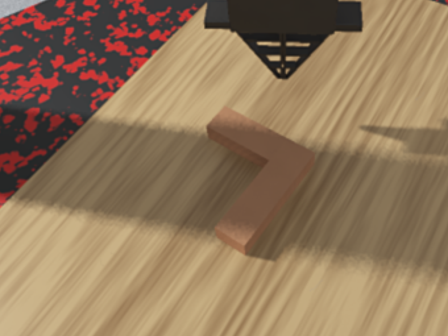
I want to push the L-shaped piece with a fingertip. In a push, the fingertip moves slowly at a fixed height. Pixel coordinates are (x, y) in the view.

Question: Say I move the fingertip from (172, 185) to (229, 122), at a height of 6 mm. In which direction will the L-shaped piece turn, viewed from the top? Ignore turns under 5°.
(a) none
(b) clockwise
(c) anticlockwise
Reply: b
